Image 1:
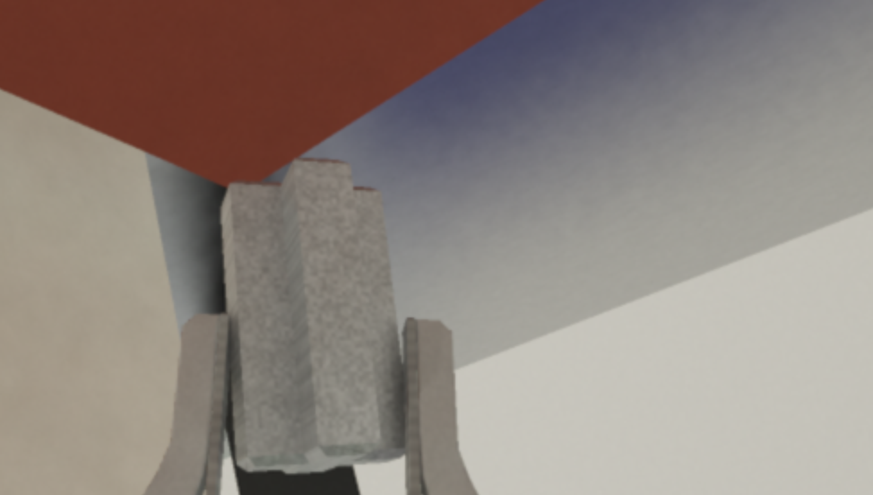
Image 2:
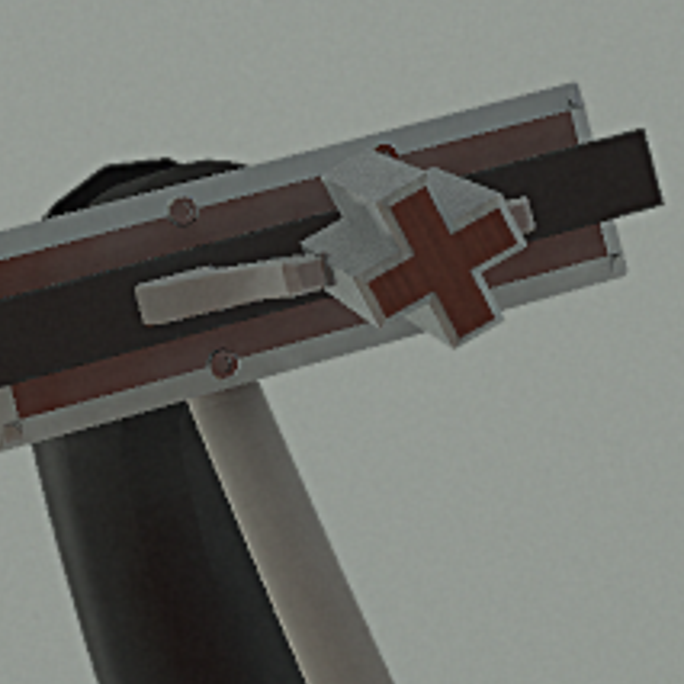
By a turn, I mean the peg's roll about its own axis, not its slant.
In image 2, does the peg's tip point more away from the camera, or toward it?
Toward
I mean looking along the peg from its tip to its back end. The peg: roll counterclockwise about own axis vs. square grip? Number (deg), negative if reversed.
16
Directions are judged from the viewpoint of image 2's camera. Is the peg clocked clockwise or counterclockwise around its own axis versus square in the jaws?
Counterclockwise
